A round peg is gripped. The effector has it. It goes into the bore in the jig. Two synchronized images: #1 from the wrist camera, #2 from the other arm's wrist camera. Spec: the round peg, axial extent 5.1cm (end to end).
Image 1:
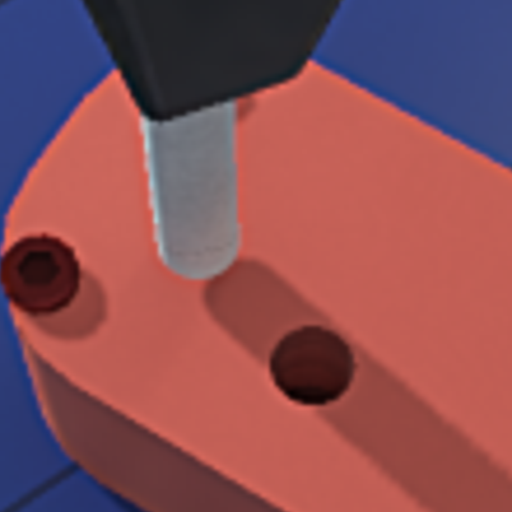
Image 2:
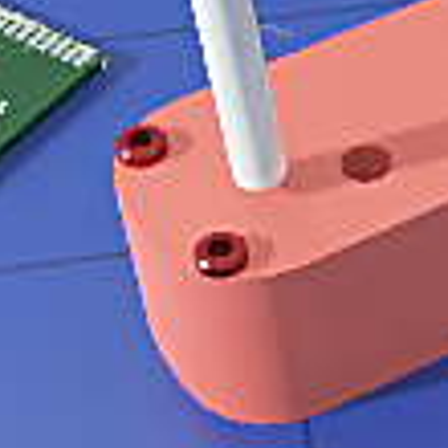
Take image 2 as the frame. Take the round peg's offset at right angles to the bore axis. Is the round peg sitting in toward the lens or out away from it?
in
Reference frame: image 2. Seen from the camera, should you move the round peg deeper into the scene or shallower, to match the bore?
Deeper
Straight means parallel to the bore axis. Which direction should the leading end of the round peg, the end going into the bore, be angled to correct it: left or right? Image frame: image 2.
left
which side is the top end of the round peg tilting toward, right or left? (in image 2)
left
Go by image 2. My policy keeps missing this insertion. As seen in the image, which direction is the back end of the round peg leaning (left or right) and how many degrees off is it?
Left, 2 degrees
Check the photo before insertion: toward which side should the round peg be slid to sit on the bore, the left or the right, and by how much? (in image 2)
The right, 11.8 mm
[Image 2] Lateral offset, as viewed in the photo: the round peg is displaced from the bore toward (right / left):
Left
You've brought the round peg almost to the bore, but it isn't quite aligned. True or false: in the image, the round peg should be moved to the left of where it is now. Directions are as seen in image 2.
False
